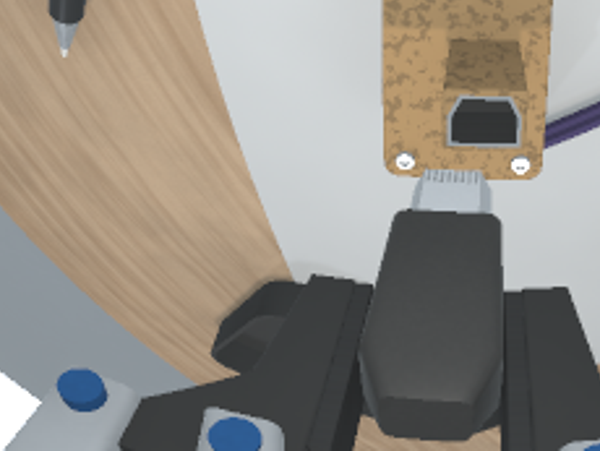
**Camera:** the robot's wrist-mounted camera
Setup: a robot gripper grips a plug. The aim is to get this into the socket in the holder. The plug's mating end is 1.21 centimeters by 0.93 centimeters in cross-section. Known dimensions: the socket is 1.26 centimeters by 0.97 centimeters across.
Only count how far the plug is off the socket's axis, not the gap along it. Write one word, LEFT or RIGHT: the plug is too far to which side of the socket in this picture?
LEFT

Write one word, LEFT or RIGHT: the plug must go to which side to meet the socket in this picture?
RIGHT

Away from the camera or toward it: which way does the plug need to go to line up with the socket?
toward

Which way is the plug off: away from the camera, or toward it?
away
